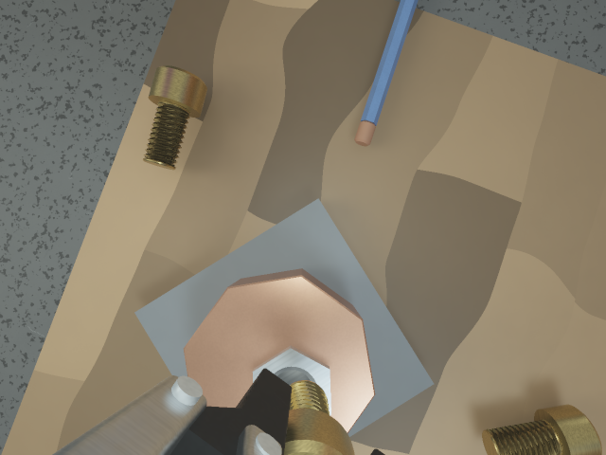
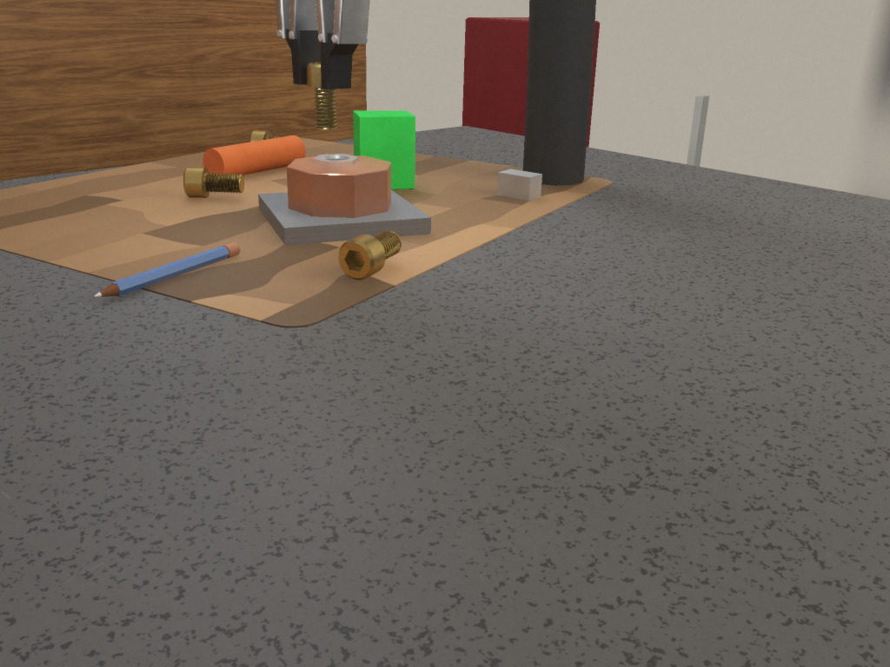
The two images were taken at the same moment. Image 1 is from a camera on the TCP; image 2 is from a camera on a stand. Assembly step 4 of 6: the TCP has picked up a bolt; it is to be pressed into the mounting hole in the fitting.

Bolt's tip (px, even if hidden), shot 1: (304, 403)
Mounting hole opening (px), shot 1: (291, 393)
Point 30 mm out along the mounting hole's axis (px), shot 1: (288, 436)
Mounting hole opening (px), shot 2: (335, 157)
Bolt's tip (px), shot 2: (326, 128)
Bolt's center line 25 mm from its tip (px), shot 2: (325, 92)
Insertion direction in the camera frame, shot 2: [-0.03, 0.93, 0.38]
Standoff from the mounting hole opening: 22 mm
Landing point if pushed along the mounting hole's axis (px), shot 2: (327, 158)
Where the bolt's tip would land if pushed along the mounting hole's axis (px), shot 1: (304, 377)
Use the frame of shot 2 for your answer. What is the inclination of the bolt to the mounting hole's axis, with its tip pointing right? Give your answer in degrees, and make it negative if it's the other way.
0
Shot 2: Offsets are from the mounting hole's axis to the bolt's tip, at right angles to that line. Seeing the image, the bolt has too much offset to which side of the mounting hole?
The left
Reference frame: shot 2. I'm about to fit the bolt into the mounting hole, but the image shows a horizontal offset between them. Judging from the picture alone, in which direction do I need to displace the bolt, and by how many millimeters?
Right, 6 mm.
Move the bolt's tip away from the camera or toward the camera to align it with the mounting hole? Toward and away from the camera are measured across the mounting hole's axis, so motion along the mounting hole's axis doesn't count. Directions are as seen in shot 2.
Away
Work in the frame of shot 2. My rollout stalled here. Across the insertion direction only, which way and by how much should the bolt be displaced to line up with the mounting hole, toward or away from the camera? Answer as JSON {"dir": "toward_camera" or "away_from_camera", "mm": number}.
{"dir": "away_from_camera", "mm": 4}
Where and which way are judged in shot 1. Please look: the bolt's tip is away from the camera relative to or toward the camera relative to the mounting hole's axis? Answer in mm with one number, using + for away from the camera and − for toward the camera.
-6
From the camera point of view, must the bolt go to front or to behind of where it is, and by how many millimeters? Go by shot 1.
To behind, 6 mm
